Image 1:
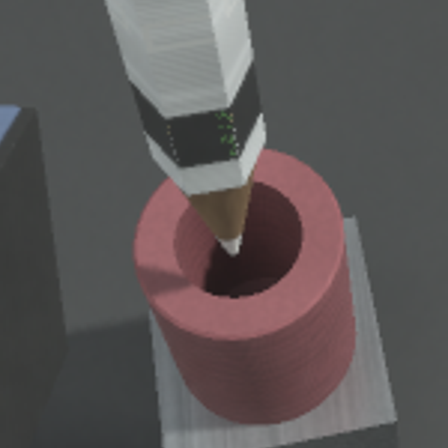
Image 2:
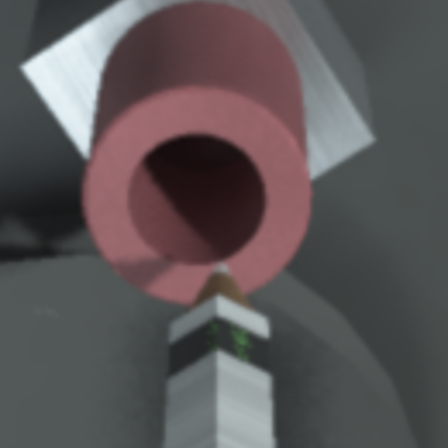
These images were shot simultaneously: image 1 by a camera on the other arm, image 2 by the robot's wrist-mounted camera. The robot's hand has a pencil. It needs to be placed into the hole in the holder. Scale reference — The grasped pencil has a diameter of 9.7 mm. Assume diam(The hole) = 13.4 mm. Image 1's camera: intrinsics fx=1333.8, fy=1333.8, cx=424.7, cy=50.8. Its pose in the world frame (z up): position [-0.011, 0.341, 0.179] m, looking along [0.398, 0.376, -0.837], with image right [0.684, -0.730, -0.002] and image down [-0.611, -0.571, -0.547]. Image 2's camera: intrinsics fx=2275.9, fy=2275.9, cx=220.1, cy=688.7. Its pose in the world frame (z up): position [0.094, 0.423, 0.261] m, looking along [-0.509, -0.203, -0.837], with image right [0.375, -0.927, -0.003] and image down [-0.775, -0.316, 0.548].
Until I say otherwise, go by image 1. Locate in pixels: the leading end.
(233, 250)
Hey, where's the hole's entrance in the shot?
(238, 237)
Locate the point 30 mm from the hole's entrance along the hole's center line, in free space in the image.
(196, 85)
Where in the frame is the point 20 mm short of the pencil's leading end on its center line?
(208, 144)
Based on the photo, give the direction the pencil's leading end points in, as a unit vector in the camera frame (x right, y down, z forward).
[-0.01, 0.57, 0.82]
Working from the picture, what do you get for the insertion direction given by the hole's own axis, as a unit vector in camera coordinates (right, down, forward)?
[0.00, 0.55, 0.84]
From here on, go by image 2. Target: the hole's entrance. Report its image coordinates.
(196, 200)
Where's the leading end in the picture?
(220, 267)
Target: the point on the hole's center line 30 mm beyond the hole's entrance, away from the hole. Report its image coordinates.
(192, 330)
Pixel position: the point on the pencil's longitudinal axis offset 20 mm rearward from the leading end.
(220, 350)
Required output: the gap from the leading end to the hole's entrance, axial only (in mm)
6.8
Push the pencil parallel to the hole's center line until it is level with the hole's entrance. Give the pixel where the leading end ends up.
(220, 240)
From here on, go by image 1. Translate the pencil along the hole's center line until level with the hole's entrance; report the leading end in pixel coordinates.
(241, 278)
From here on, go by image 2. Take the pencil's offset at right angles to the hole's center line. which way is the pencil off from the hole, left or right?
right
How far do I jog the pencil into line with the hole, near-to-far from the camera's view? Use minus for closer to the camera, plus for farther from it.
-4.0 mm
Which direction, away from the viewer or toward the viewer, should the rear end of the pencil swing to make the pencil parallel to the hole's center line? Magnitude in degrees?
2° away
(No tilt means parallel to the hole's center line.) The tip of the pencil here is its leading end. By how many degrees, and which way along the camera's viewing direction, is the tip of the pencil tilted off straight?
2° away from the camera
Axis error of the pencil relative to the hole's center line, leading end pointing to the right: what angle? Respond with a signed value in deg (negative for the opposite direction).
0
